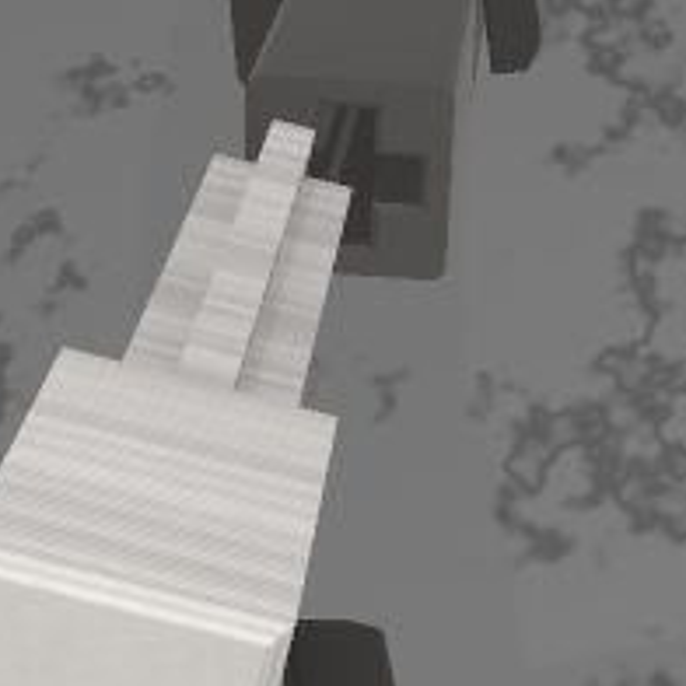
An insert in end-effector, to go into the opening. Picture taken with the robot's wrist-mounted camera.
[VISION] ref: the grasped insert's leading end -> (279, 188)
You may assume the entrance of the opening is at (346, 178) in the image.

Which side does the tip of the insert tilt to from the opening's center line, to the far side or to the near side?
Far side
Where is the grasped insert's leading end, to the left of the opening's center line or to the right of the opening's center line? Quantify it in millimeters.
Left, 4.9 mm
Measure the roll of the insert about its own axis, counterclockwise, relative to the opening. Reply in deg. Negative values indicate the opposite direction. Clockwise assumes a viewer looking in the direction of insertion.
-11
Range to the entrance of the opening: 19.6 cm
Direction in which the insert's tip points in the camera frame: [0.11, -0.29, 0.95]
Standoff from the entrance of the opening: 3.2 mm
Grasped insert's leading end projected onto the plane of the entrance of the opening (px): (284, 174)
